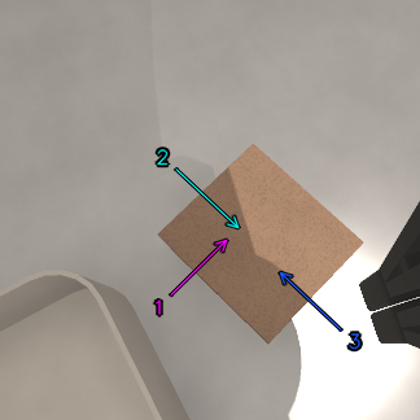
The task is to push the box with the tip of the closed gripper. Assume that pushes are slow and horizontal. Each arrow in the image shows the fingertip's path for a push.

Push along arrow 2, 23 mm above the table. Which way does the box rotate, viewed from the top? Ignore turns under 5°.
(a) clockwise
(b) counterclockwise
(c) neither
c
